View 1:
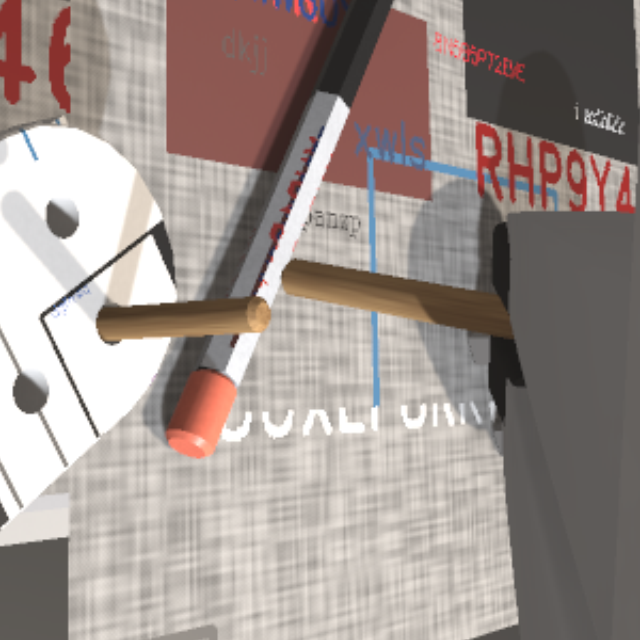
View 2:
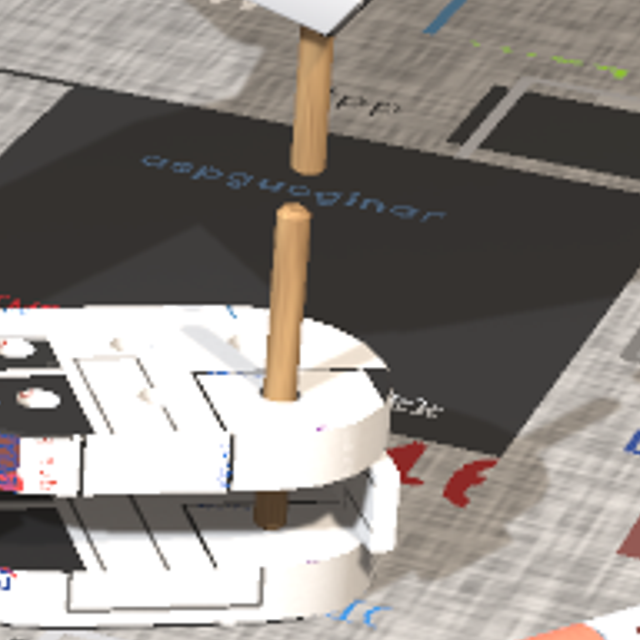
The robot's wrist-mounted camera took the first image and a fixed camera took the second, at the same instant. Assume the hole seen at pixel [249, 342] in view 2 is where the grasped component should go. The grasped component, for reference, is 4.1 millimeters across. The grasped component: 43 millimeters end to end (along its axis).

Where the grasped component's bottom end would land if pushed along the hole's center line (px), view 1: [112, 291]
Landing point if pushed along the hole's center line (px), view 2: [291, 381]
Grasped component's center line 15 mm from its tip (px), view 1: [401, 297]
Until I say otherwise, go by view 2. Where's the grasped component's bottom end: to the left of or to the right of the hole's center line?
Right
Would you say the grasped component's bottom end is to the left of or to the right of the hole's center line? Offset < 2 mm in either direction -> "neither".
Right
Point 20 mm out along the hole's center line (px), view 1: [182, 199]
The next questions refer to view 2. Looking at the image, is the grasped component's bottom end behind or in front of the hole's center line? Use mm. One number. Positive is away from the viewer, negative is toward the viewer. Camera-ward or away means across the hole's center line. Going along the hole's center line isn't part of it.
-11
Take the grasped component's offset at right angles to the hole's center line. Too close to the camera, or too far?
Too close.
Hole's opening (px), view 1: [62, 216]
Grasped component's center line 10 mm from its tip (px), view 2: [312, 102]
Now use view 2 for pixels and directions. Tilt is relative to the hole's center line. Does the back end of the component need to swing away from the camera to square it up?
Yes
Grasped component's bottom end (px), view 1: [288, 275]
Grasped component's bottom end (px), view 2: [307, 169]
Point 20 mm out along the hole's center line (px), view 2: [260, 196]
